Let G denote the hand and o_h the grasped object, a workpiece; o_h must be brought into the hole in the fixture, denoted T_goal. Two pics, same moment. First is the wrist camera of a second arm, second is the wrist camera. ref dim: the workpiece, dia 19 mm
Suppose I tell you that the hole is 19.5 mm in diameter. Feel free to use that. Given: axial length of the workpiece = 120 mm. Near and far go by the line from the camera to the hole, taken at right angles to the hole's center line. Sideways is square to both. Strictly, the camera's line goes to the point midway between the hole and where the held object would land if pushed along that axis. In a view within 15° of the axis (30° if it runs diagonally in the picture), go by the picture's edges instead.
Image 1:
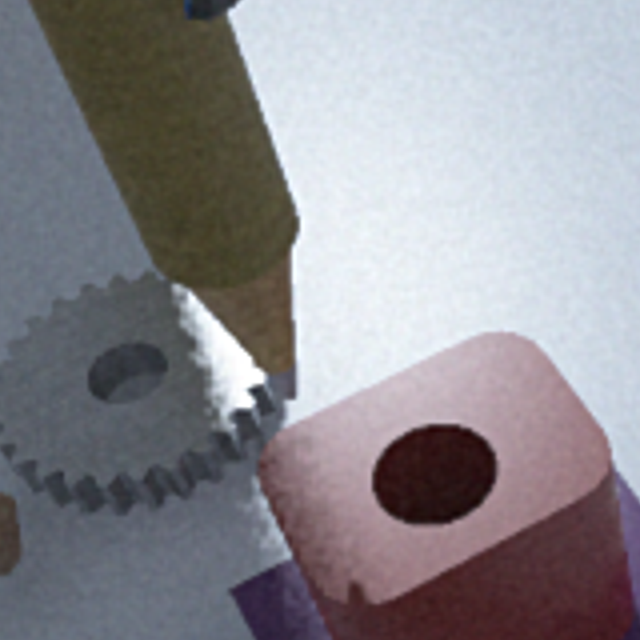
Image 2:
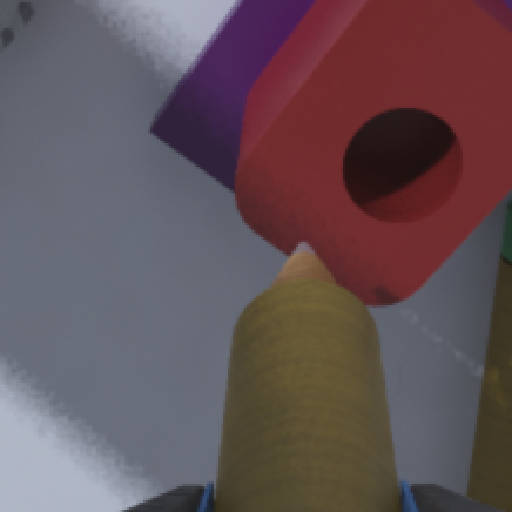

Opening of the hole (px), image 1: [434, 473]
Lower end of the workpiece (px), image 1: [291, 395]
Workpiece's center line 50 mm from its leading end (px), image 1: [186, 141]
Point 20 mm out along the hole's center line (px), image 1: [410, 395]
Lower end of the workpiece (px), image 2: [303, 248]
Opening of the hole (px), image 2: [402, 167]
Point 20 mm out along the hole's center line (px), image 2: [412, 209]
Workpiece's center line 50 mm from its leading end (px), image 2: [305, 408]
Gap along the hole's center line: 20.5 mm
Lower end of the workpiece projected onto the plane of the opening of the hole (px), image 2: [303, 202]
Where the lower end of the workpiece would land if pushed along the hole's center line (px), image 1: [324, 476]
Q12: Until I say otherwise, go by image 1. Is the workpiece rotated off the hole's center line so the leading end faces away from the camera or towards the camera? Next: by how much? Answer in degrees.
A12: 0.0°
